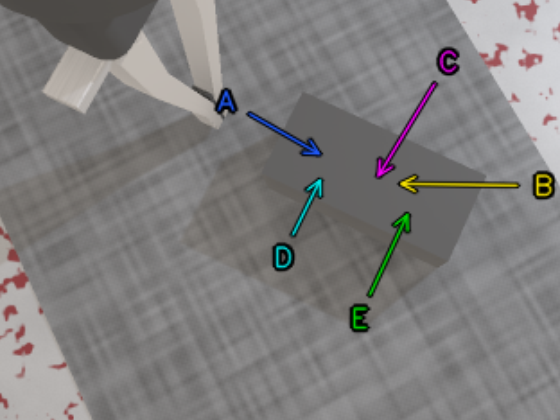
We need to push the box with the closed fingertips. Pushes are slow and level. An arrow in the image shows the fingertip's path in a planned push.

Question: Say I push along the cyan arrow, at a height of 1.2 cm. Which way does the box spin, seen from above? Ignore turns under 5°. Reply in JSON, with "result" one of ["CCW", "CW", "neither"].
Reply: {"result": "CW"}
